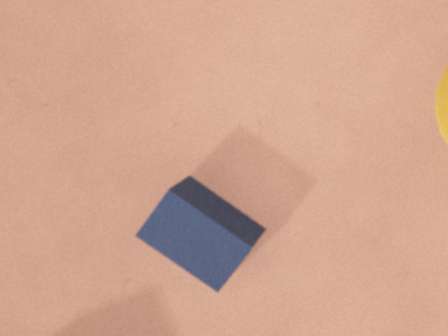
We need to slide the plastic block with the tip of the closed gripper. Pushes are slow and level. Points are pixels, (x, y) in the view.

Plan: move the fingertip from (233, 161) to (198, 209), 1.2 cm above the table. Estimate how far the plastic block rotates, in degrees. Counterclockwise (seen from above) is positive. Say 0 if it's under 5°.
36

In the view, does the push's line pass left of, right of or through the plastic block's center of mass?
Left of it

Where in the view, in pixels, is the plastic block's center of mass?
(203, 232)
